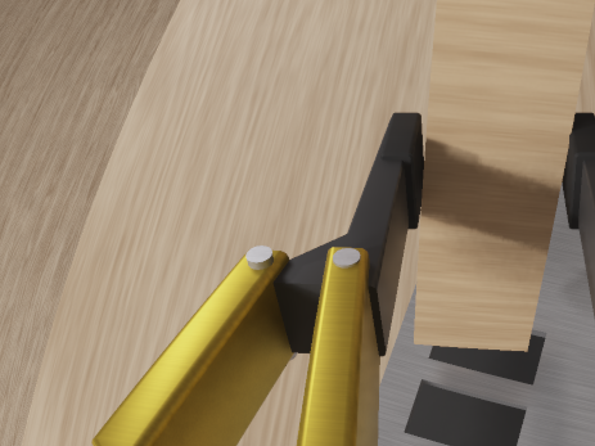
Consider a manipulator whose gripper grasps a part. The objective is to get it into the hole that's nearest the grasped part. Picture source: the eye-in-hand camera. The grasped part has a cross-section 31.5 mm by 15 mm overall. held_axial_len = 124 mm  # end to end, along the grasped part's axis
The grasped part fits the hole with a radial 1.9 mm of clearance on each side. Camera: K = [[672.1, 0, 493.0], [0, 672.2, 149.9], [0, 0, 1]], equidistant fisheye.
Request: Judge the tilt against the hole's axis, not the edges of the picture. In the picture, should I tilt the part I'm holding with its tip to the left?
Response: No

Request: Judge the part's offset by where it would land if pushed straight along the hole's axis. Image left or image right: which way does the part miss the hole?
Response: Image left

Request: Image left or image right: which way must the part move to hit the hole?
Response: Image right

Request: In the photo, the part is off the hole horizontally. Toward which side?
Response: The left side

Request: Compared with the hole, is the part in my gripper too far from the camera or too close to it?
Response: It's too close to the camera.

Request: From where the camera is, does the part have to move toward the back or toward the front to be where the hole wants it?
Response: back

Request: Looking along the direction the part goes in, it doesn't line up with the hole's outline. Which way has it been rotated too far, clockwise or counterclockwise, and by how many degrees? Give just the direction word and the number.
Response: counterclockwise 16

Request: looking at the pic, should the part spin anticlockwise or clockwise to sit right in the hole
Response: clockwise

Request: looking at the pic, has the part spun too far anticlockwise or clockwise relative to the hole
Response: anticlockwise

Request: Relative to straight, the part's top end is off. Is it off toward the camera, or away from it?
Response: away
